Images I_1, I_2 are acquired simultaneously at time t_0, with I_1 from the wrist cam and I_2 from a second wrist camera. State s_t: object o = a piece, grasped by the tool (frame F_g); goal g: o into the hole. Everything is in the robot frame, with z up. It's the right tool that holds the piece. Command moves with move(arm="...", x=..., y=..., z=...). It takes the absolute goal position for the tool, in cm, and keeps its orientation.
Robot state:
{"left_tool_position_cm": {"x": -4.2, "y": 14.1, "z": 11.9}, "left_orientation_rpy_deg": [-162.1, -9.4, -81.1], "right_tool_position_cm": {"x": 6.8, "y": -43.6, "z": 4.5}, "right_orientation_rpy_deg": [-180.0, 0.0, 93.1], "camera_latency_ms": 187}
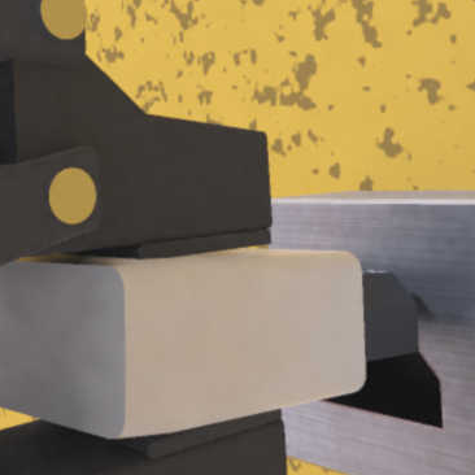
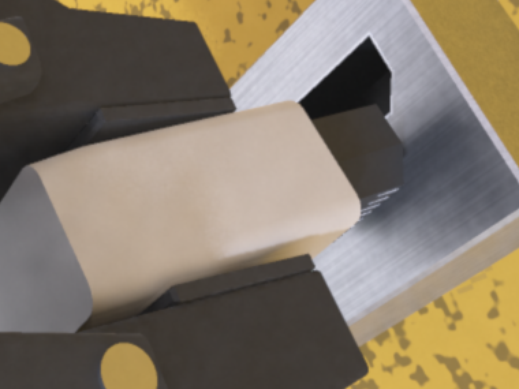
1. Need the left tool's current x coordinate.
-4.2
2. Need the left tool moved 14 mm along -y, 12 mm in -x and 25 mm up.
move(arm="left", x=-5.4, y=12.7, z=14.4)
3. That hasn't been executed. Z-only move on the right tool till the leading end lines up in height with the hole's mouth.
move(arm="right", x=6.8, y=-43.6, z=4.1)
